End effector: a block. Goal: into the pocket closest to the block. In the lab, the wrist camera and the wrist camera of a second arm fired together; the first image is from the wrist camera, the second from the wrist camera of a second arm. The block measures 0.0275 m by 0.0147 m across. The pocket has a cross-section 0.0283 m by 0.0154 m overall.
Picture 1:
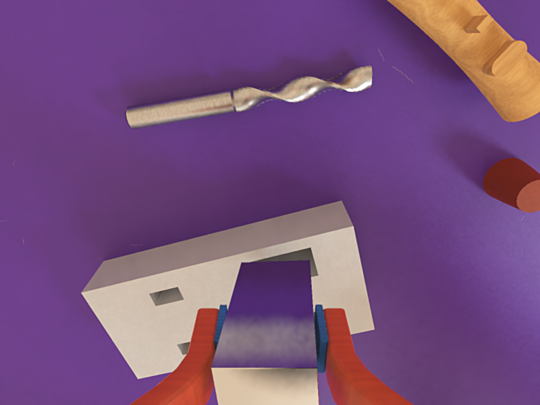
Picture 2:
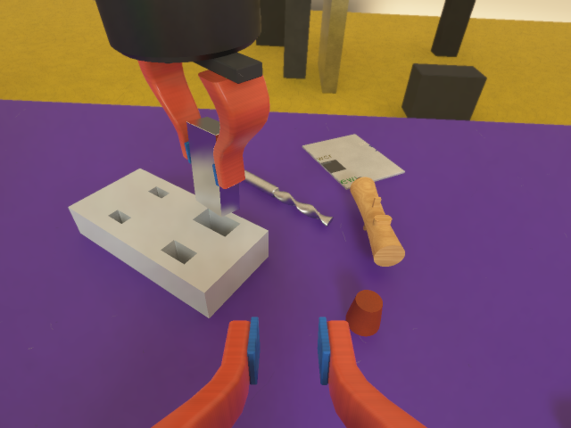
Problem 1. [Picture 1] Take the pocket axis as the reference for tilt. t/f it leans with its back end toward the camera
true

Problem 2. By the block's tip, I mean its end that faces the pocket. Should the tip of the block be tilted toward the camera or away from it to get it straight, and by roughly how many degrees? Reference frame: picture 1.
Toward the camera, 5°

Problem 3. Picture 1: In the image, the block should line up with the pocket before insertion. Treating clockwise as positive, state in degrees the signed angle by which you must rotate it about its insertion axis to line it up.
-11°

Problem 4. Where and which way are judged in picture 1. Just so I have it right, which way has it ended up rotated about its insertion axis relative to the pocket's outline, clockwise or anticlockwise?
Clockwise

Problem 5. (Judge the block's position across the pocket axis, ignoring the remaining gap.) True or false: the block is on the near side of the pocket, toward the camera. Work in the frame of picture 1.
True

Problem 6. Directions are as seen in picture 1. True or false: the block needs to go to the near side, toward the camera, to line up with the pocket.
False

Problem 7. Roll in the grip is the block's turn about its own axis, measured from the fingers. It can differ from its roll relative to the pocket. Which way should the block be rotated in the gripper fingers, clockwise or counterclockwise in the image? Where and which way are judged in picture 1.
Clockwise

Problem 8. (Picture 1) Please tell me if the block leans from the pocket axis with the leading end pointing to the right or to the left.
right

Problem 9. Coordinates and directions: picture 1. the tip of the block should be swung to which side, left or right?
left

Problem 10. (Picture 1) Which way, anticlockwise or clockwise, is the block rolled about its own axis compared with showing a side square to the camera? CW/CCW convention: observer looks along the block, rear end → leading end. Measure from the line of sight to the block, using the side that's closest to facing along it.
anticlockwise
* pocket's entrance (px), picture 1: (283, 269)
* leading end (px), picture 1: (276, 276)
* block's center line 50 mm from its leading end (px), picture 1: (266, 379)
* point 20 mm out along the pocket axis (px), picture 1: (285, 300)
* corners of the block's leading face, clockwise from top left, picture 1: (241, 262), (310, 259), (311, 291), (245, 292)
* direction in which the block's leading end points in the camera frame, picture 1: [0.08, -0.36, 0.93]
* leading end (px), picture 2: (217, 204)
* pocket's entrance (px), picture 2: (216, 221)
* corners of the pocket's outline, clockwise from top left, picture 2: (192, 219), (208, 207), (240, 223), (225, 236)
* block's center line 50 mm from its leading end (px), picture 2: (211, 130)
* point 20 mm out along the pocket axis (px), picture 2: (213, 197)
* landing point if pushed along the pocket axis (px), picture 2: (218, 216)
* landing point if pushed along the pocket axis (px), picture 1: (275, 261)
